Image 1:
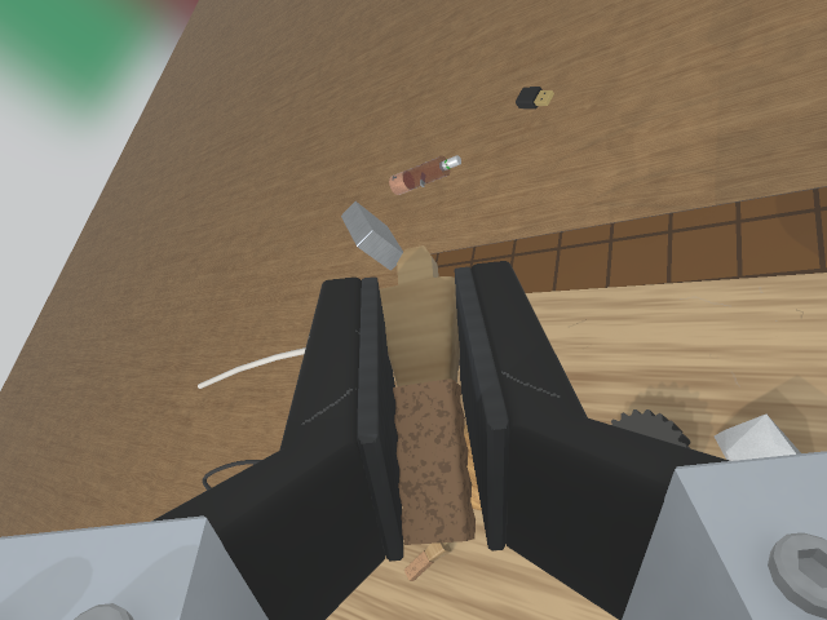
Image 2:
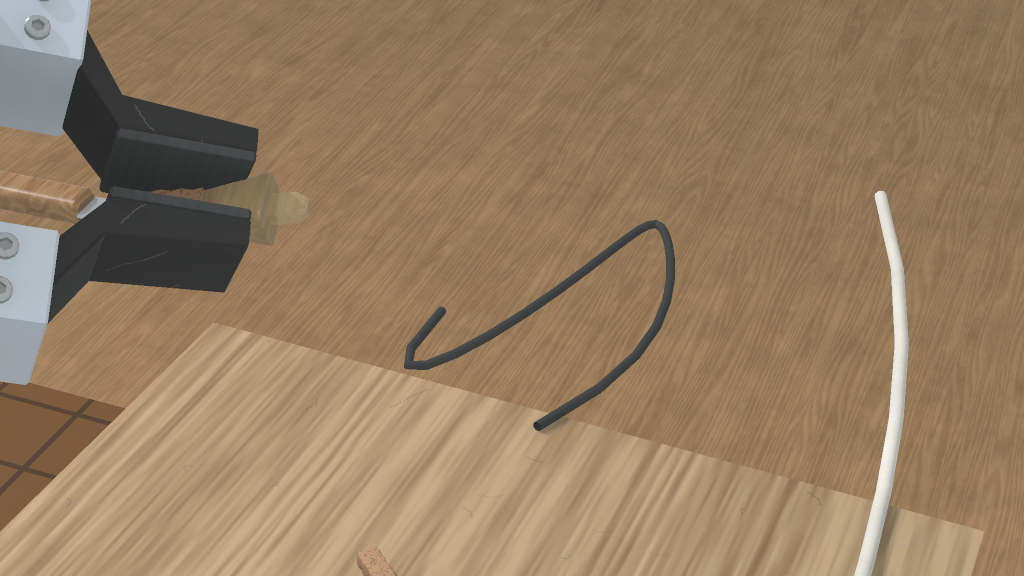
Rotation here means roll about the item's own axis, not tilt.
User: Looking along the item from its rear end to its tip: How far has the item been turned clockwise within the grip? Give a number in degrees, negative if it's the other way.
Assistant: -16
